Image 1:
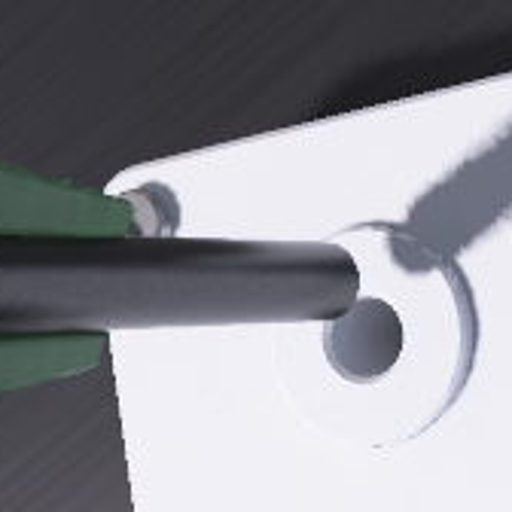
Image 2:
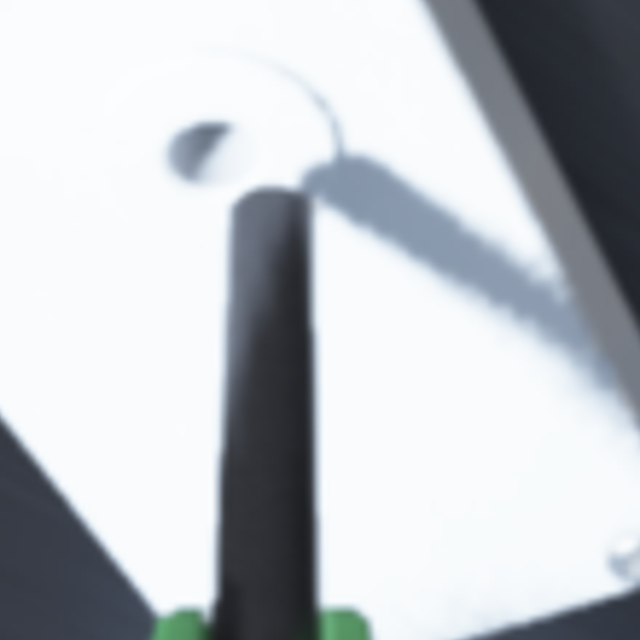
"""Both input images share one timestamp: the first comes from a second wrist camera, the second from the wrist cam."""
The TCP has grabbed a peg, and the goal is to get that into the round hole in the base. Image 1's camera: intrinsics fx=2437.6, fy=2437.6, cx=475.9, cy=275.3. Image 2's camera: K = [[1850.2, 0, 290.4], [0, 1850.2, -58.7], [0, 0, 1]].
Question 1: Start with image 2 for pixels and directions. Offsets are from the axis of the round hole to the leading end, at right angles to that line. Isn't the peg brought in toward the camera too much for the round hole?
Yes

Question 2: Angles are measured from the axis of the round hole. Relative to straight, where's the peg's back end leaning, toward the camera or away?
It's leaning away from the camera.

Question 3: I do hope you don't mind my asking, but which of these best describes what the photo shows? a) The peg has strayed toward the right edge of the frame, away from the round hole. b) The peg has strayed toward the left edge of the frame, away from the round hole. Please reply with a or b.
a
